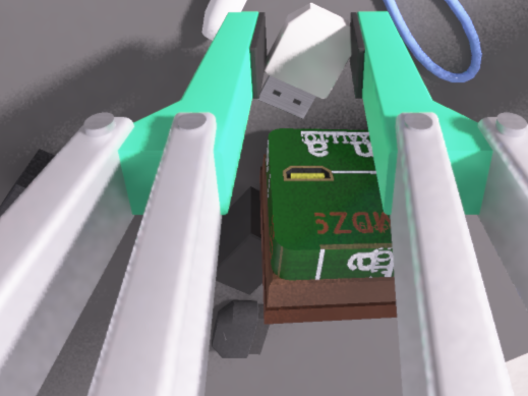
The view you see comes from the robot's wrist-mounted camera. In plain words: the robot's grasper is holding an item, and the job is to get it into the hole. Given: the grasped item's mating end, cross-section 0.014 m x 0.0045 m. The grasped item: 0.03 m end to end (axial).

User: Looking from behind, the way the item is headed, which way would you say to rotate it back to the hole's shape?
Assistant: Counterclockwise.
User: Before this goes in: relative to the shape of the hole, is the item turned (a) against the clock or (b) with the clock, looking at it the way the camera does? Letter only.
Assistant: b
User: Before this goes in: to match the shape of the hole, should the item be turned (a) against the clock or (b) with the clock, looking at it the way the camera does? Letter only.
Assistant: a
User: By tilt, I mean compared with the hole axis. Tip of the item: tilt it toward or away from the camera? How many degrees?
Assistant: Away, 6°
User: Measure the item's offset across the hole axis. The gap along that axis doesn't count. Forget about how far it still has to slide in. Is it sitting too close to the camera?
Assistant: Yes
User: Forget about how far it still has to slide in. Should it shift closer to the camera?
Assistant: No
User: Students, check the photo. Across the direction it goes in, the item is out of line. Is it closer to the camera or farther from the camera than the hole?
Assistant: Closer
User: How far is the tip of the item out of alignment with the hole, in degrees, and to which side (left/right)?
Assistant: 20 degrees, left
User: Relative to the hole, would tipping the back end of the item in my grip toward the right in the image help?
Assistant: No
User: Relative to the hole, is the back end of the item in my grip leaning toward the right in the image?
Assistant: Yes
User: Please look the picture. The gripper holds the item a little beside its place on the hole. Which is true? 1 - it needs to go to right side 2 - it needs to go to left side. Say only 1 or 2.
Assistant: 1
